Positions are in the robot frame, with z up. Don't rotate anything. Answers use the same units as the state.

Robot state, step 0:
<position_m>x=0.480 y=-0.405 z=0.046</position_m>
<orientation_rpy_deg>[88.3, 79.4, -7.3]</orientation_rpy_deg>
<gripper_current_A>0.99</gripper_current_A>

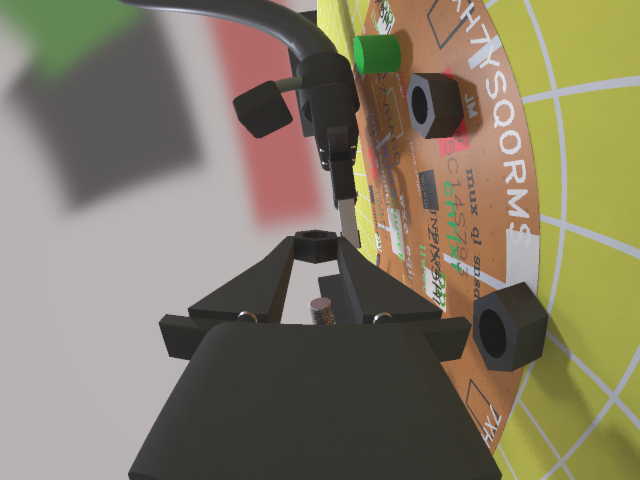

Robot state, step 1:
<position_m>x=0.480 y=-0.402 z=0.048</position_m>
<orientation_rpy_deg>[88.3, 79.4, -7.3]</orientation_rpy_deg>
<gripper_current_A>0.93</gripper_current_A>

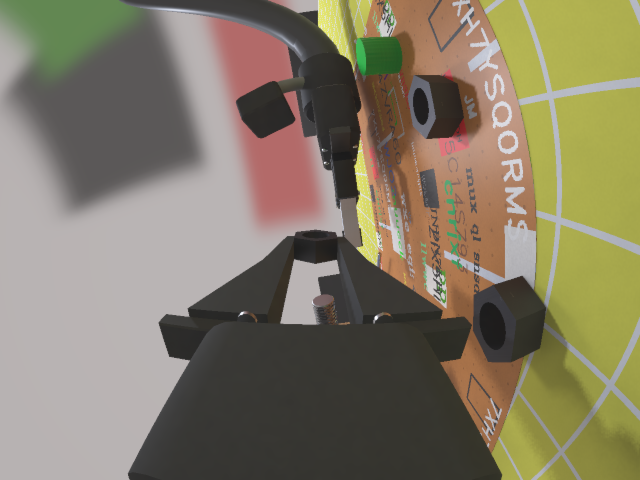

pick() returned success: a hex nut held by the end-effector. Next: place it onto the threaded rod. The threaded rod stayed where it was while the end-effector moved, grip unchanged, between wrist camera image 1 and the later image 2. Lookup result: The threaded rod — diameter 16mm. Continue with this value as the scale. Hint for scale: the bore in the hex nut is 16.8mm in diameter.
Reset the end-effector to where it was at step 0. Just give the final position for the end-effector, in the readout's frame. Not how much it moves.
x=0.480 y=-0.405 z=0.046

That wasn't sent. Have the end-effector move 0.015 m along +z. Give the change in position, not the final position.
x=0.000 y=0.000 z=0.015
